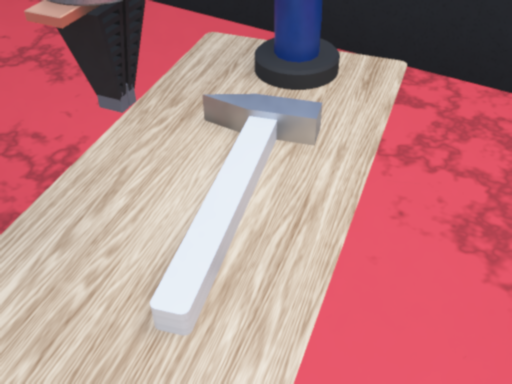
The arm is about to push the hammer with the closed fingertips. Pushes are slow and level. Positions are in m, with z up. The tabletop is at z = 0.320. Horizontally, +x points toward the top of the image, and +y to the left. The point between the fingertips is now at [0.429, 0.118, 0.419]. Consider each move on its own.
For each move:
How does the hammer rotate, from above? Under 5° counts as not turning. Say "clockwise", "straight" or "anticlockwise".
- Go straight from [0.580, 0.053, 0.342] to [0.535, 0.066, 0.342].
anticlockwise
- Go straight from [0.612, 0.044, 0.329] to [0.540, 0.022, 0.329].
straight
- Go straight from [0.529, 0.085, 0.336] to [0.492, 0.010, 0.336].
anticlockwise
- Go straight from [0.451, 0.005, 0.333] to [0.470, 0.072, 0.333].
clockwise
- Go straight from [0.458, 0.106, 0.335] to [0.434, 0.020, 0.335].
anticlockwise
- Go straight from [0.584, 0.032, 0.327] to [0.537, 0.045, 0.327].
anticlockwise
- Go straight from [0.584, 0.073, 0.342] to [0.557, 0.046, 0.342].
anticlockwise
